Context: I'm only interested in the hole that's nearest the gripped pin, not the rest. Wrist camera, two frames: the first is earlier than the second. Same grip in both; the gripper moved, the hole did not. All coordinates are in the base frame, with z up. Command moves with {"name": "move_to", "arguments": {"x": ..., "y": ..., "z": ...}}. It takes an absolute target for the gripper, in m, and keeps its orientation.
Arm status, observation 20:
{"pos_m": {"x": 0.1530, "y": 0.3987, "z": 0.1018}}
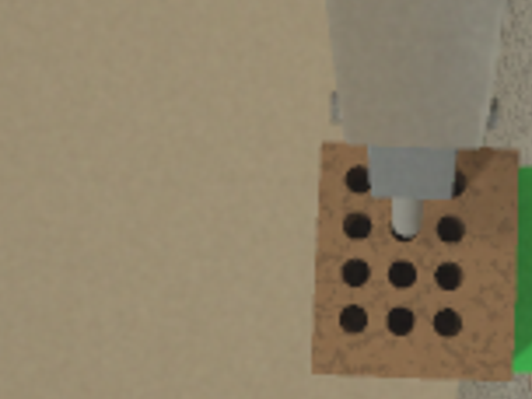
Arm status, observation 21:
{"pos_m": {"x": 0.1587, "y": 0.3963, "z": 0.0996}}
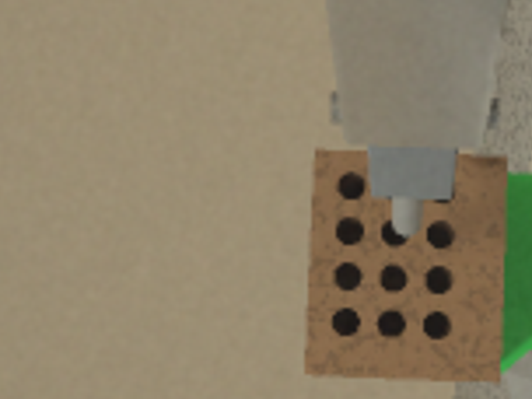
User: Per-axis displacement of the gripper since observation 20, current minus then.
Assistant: {"x": 0.0057, "y": -0.0024, "z": -0.0022}
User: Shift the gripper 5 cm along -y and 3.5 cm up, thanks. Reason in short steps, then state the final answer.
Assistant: Now at {"x": 0.1587, "y": 0.3963, "z": 0.0996}
Move by {"x": 0.0000, "y": -0.0500, "z": 0.0350}
x: 0.1587 + 0.0000 = 0.1587
y: 0.3963 - 0.0500 = 0.3463
z: 0.0996 + 0.0350 = 0.1346
=> {"name": "move_to", "arguments": {"x": 0.1587, "y": 0.3463, "z": 0.1346}}
